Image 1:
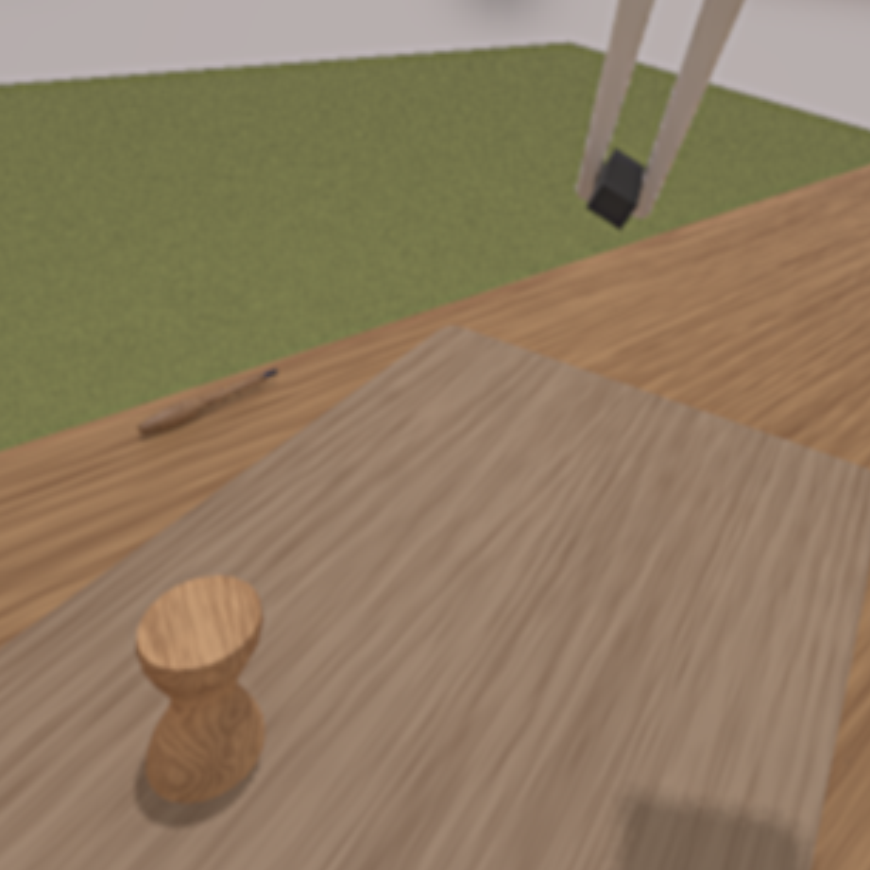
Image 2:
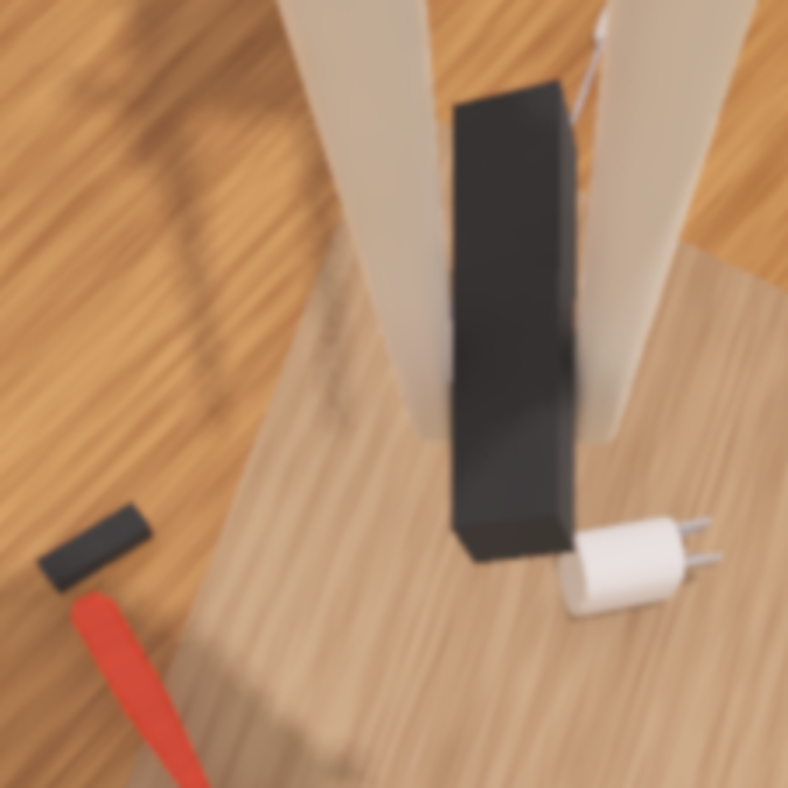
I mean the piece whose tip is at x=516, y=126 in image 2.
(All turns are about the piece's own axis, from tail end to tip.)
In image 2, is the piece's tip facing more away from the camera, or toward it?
Away
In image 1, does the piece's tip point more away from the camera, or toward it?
Toward
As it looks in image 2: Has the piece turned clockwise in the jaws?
No
